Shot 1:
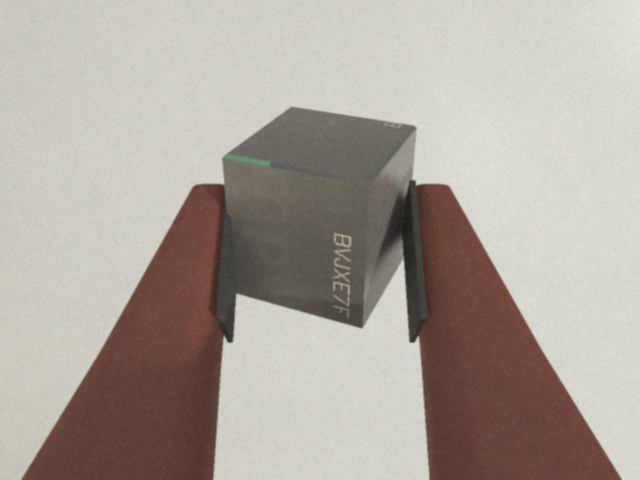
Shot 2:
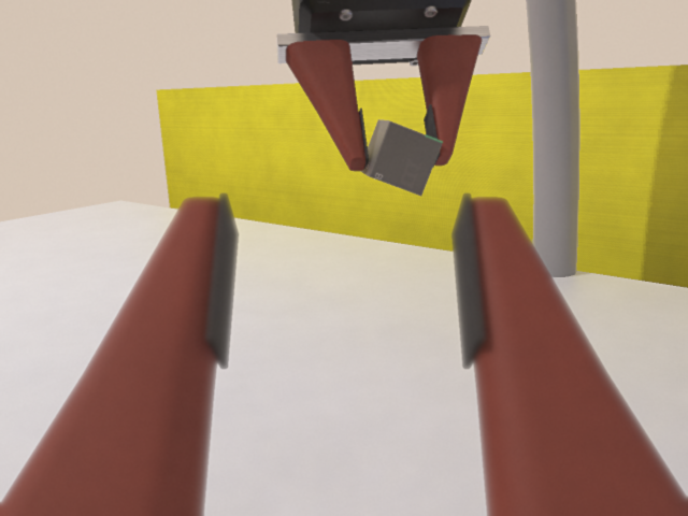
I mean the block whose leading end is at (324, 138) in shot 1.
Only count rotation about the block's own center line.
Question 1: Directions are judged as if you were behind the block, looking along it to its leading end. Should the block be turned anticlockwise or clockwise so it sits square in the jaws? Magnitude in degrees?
Clockwise, 23.6°
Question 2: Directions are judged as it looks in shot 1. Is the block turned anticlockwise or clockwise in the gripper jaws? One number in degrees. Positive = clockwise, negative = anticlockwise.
23.6
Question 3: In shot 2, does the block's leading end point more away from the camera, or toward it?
Toward
